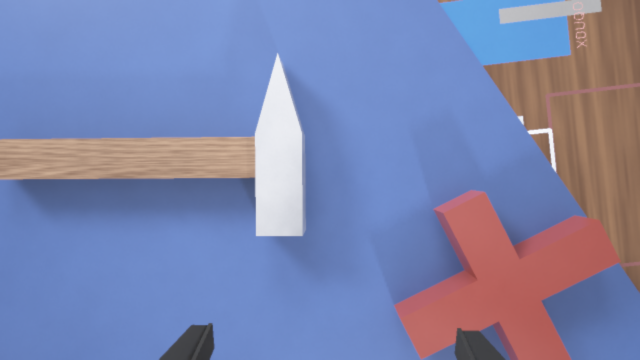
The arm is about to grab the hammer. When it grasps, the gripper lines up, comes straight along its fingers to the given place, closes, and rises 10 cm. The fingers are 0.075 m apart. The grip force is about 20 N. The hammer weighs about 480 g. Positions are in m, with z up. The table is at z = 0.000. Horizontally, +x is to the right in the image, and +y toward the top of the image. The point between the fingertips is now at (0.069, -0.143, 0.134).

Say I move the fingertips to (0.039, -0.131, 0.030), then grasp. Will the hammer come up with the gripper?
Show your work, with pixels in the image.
Open fingertips: (213, 242) and (347, 244)
Their height above the table: 0.030 m
Way in: clear.
Between the pads: nothing. They close 0.005 m short of it.
Answer: No.

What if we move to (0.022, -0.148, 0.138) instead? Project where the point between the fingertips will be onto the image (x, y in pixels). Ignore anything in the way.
(179, 358)

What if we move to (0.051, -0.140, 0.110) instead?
(283, 304)

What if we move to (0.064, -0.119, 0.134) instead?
(316, 263)
